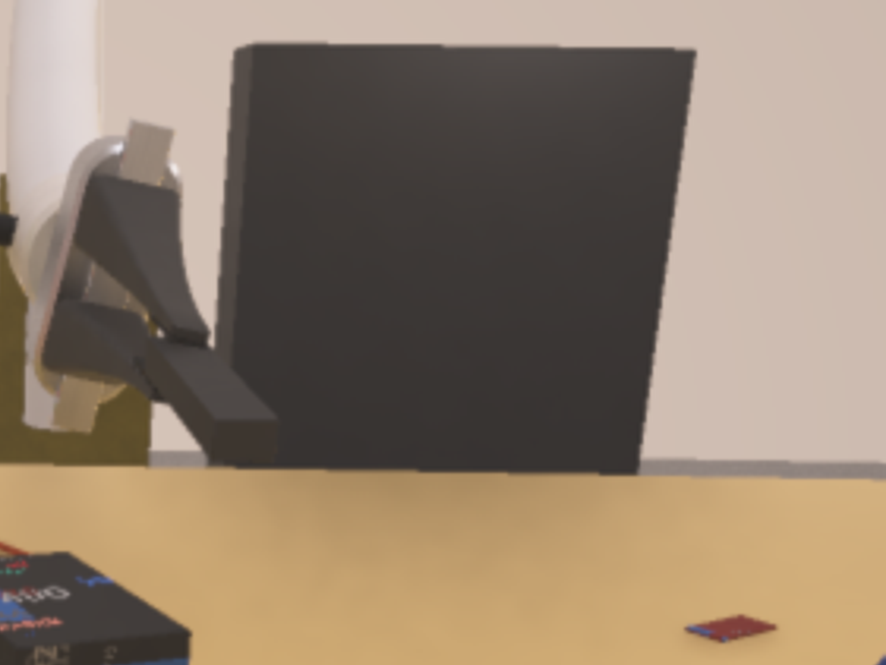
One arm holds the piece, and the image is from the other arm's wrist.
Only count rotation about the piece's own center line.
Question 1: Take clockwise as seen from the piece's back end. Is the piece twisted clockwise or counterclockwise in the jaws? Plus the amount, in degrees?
11.5° clockwise
